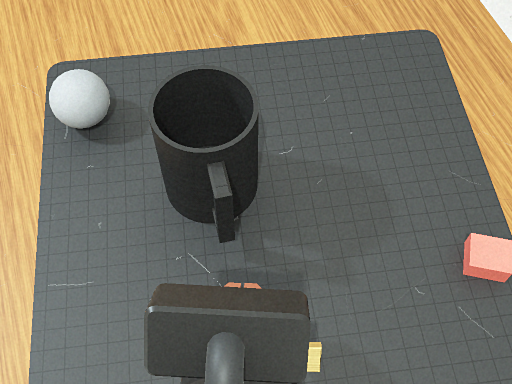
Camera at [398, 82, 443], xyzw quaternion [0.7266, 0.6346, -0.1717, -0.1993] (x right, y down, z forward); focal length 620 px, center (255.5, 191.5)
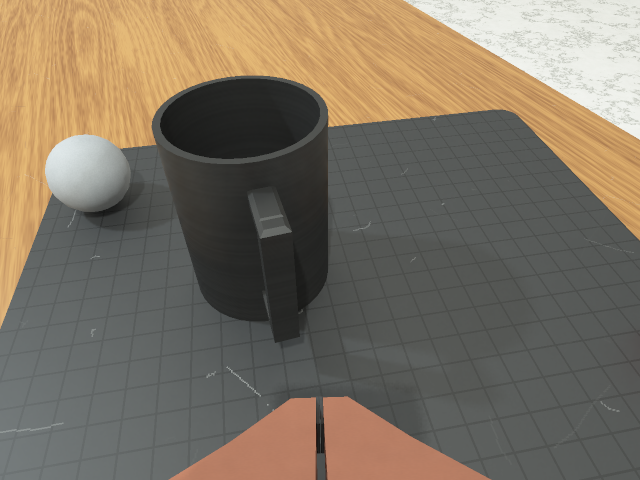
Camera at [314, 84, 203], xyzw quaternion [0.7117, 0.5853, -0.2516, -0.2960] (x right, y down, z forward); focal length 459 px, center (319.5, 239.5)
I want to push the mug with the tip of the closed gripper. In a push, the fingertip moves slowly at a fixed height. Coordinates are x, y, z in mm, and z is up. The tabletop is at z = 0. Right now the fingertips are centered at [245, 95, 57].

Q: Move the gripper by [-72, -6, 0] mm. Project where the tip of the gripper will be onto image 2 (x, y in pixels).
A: [274, 256]

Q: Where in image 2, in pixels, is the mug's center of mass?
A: [257, 219]

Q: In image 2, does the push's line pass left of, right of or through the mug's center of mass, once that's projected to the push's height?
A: Through it

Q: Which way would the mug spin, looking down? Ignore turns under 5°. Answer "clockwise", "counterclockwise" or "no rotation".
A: no rotation

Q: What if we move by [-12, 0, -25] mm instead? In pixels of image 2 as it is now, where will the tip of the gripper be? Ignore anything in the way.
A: [314, 411]

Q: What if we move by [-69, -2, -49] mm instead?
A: [290, 326]
